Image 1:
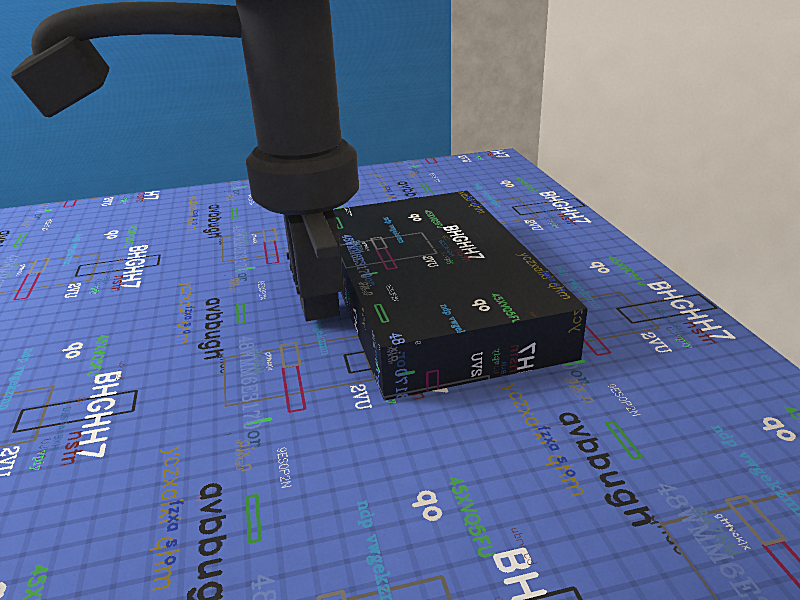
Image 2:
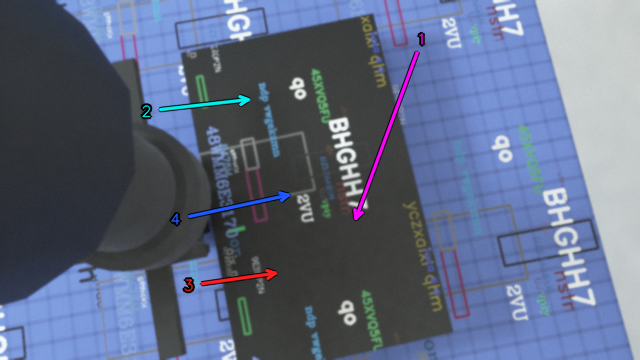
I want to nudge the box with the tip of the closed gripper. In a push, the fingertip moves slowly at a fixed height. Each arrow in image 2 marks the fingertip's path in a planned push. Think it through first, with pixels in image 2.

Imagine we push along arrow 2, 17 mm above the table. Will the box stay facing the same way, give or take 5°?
Center of mass: [311, 190]
Path: [160, 109] to [248, 99]
Looking along the push, its line passes 56 mm left of the center of mass.
Pushing on the left turns it clockwise.
Answer: No
